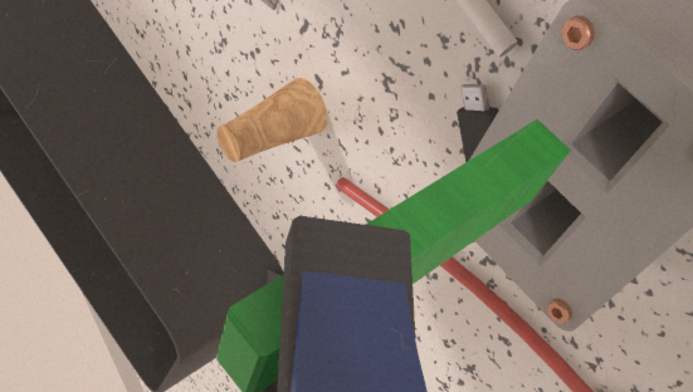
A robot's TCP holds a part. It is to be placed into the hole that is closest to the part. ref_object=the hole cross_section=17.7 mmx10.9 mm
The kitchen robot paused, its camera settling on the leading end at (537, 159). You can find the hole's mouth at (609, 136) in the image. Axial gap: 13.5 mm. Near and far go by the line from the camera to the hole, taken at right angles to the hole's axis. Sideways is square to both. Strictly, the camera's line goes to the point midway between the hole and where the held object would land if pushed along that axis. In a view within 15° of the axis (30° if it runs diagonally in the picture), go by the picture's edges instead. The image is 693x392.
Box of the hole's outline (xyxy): [566, 85, 658, 184]
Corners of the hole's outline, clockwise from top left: (613, 85), (658, 125), (606, 184), (566, 147)
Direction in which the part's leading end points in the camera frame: [0.73, -0.46, 0.51]
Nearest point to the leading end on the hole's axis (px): (568, 165)
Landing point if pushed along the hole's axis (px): (578, 132)
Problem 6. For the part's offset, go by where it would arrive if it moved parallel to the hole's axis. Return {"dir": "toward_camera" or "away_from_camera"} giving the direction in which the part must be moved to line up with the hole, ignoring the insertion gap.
{"dir": "toward_camera"}
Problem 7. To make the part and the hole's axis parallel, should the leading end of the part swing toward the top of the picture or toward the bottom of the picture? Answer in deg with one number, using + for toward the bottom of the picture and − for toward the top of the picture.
0
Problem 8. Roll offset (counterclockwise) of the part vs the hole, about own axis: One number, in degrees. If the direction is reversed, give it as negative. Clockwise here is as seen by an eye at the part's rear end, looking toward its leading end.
0
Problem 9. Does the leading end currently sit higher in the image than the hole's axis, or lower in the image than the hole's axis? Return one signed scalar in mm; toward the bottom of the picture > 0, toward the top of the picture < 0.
-4.2
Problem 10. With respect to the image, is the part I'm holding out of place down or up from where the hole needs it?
up
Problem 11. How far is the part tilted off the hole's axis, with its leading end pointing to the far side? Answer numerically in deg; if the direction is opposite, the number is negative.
1
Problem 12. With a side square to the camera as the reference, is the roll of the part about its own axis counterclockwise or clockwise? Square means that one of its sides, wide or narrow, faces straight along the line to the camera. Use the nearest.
Counterclockwise
